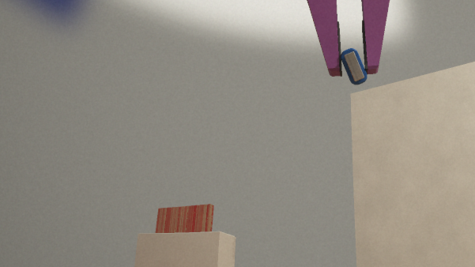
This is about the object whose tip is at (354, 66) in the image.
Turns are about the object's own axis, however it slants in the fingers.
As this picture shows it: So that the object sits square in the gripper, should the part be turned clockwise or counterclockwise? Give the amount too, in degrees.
19° clockwise
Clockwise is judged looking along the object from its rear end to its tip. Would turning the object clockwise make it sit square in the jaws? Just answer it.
No
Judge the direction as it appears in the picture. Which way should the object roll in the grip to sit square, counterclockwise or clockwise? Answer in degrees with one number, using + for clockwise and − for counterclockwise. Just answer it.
+19
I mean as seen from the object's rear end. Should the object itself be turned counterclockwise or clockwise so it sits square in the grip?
Counterclockwise
